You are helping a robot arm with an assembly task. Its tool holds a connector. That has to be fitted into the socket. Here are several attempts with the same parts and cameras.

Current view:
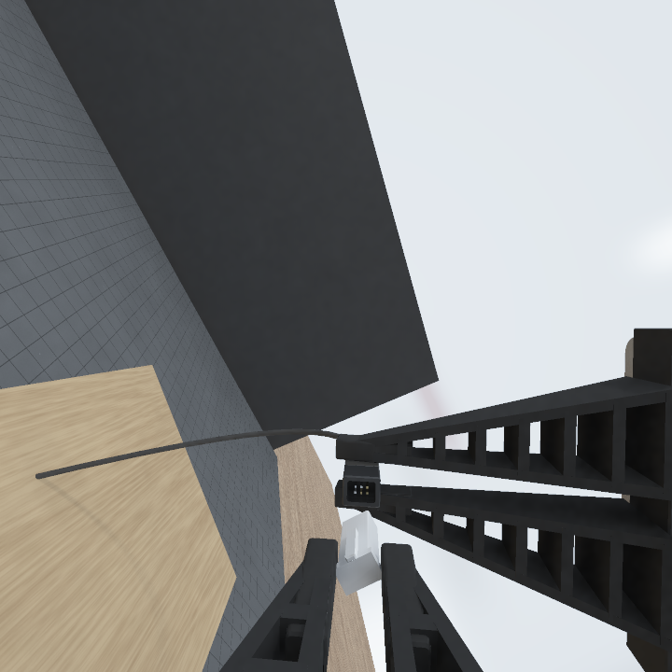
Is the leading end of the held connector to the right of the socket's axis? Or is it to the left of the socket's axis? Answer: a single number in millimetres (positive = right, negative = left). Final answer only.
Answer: -0.2

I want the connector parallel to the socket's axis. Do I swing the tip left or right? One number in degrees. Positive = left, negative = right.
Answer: 0

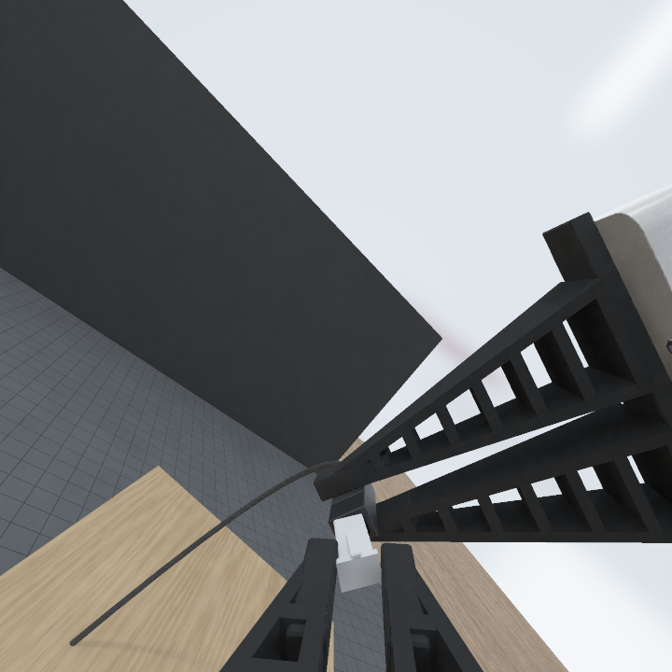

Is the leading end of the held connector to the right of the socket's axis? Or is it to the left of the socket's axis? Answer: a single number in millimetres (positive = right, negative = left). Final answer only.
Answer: -1.0

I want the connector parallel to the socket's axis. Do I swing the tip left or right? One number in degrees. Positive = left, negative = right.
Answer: -9

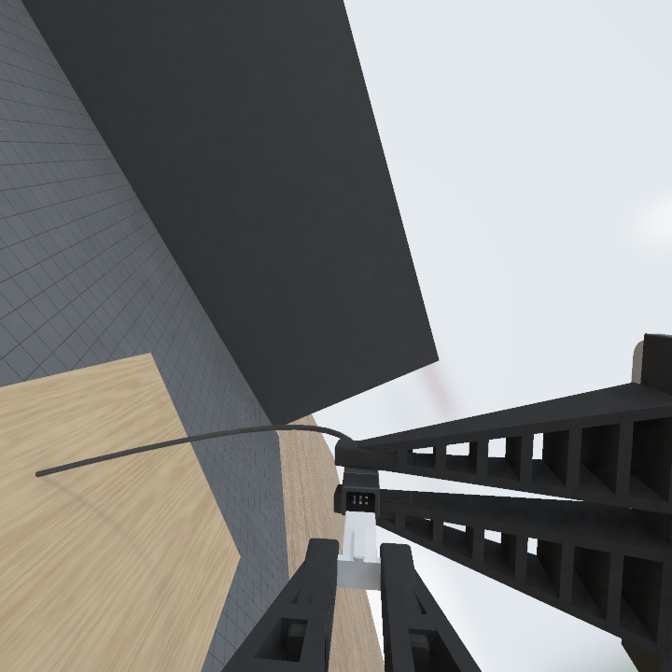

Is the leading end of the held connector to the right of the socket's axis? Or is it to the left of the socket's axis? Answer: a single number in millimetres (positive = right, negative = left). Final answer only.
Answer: 0.0

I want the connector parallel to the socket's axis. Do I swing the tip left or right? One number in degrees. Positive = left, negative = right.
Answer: 0

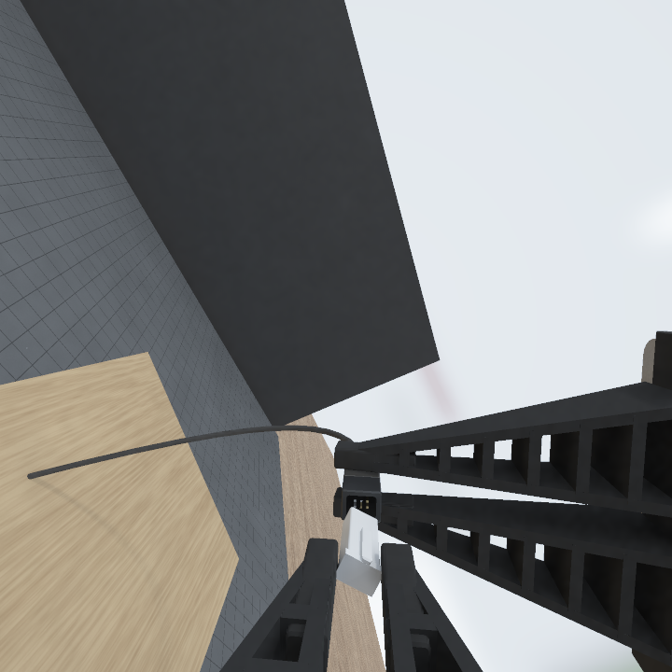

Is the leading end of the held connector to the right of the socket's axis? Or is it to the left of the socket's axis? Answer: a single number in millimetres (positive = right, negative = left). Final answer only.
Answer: -0.2

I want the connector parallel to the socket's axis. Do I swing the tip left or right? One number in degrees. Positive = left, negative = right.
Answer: 0

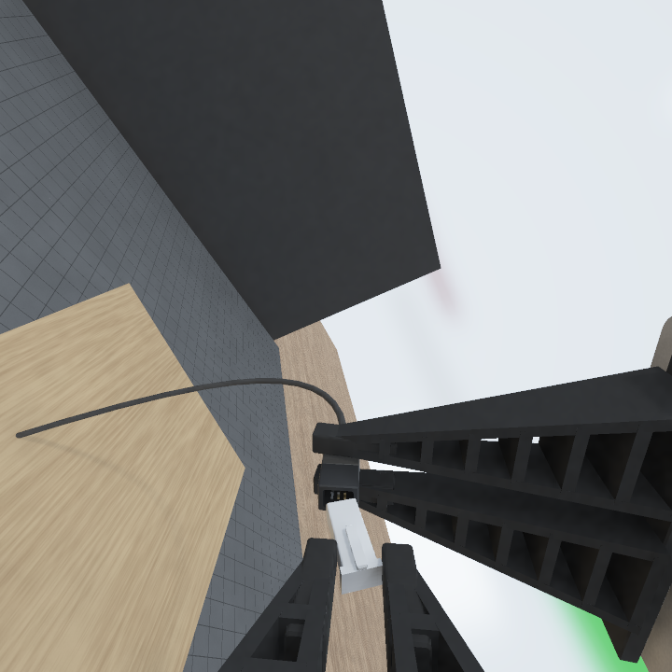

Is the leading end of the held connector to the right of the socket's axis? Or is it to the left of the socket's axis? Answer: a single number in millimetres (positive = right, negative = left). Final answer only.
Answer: 1.1

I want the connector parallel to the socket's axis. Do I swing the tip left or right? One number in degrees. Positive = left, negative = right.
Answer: -18

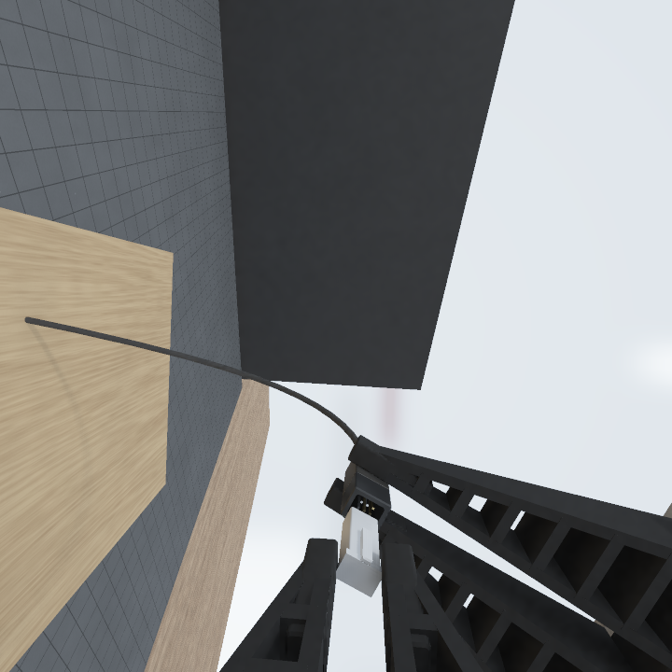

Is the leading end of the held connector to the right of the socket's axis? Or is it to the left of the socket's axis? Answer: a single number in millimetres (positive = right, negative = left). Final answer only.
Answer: -1.7

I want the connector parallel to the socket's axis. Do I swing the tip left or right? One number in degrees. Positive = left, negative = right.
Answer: 0

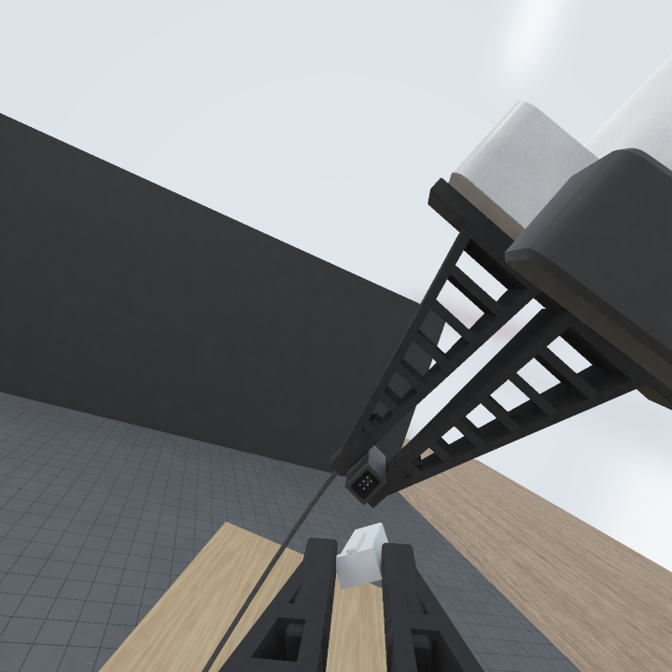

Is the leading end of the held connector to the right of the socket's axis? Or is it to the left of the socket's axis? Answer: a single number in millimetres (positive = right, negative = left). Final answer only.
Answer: 3.2

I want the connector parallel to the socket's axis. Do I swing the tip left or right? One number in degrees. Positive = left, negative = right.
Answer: 8

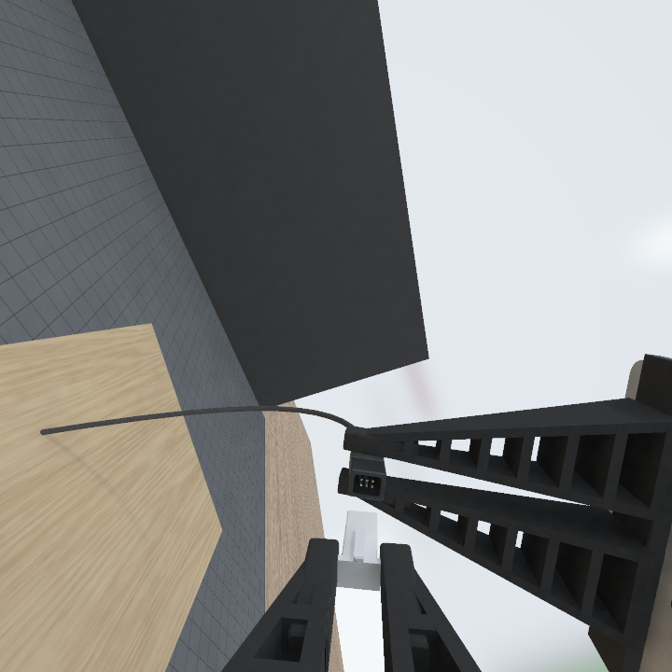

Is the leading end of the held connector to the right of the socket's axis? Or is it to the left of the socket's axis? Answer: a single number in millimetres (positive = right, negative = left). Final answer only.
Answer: -2.1

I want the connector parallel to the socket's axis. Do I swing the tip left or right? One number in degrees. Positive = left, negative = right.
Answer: 3
